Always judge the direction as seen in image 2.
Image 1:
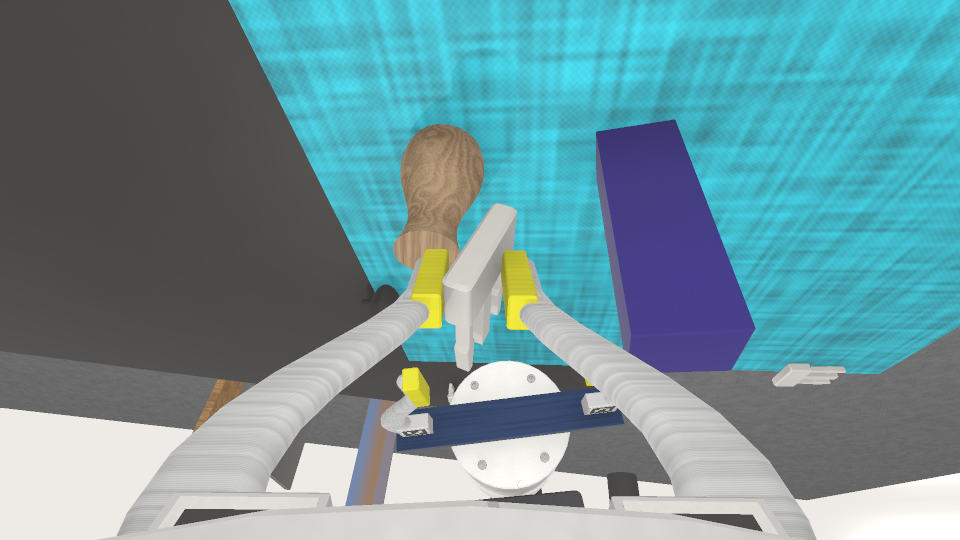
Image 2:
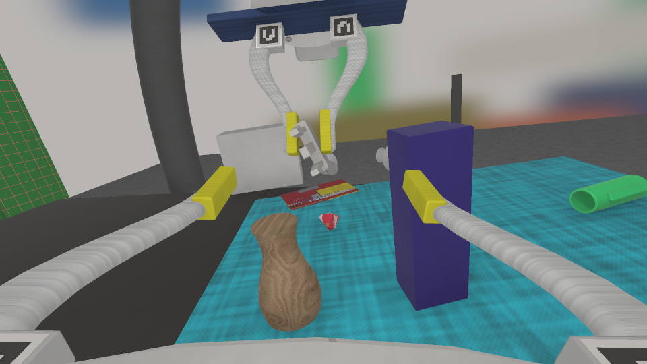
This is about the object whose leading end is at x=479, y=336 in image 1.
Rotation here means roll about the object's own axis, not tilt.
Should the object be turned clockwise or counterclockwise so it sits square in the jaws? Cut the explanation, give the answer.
clockwise
